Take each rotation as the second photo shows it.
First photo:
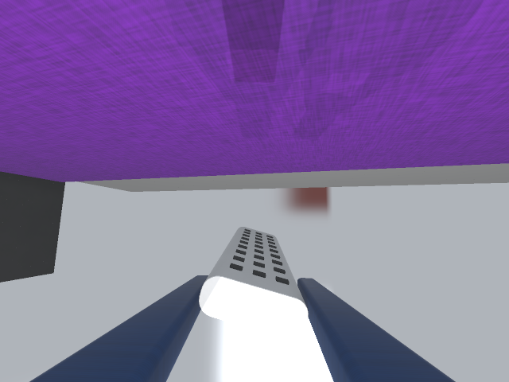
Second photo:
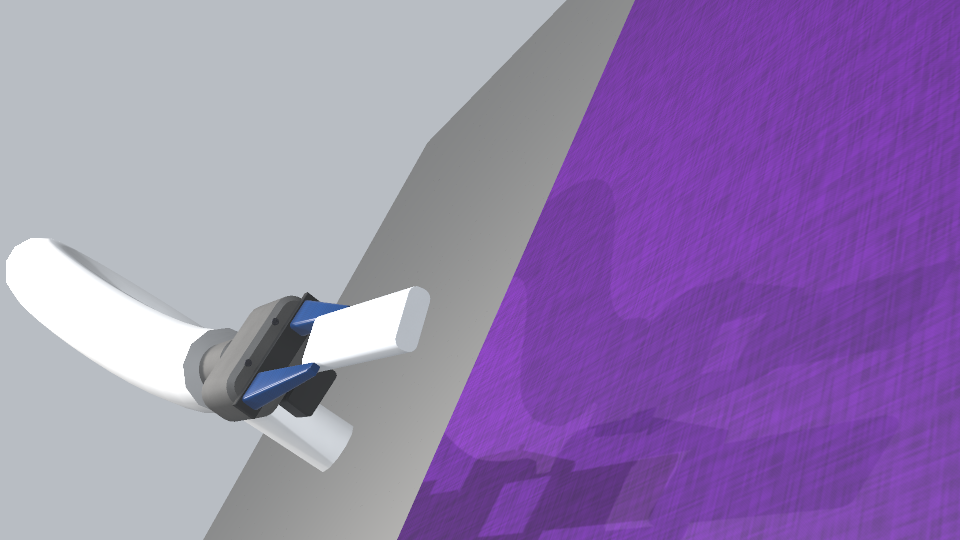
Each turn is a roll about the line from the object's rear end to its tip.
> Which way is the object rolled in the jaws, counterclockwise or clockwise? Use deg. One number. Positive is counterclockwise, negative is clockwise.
+15
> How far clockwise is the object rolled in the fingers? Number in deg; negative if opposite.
-15
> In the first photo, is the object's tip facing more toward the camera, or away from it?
away
